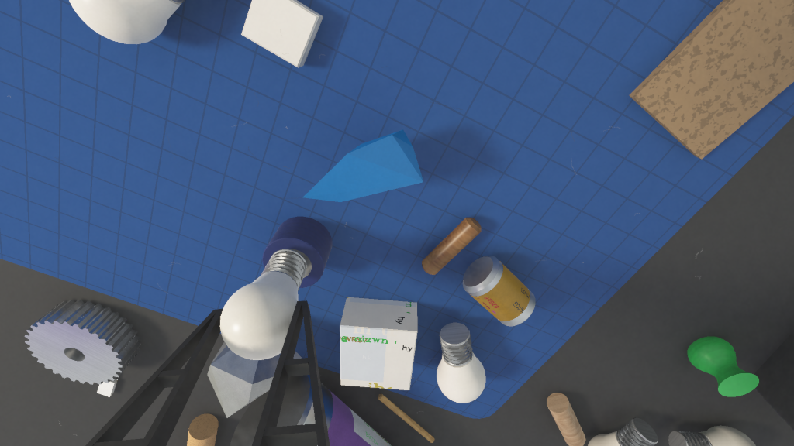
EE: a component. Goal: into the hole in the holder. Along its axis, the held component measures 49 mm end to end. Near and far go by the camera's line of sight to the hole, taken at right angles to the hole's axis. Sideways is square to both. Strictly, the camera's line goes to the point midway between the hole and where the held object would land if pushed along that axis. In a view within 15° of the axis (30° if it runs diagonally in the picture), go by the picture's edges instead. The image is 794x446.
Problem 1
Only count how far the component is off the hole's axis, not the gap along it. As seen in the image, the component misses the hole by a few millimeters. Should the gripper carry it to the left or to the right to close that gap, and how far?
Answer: To the right, 2 mm

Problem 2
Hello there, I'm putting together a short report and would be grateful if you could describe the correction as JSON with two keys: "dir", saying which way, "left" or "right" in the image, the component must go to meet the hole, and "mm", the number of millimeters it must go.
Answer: {"dir": "right", "mm": 2}

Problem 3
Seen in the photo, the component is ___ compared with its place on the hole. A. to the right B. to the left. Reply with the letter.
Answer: B

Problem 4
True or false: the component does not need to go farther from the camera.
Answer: False

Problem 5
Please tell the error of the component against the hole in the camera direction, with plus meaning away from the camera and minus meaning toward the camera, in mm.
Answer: -2 mm
